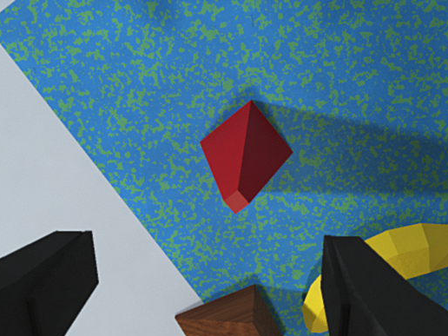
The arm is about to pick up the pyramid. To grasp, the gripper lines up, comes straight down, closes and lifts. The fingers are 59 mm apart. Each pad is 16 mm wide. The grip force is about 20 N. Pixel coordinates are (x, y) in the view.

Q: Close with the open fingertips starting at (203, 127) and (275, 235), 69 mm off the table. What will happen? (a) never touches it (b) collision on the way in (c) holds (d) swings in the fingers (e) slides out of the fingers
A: c
